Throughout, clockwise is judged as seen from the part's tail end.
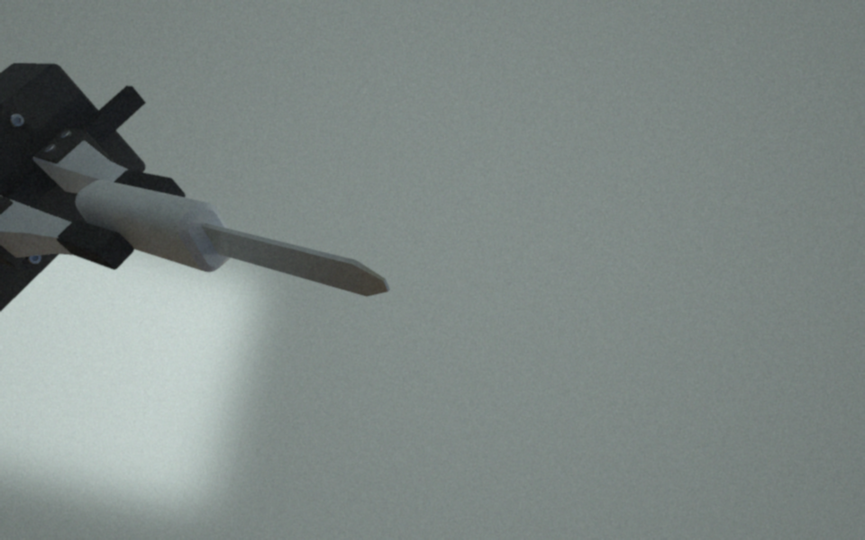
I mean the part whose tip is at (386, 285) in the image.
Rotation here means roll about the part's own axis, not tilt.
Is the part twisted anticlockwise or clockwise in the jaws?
anticlockwise
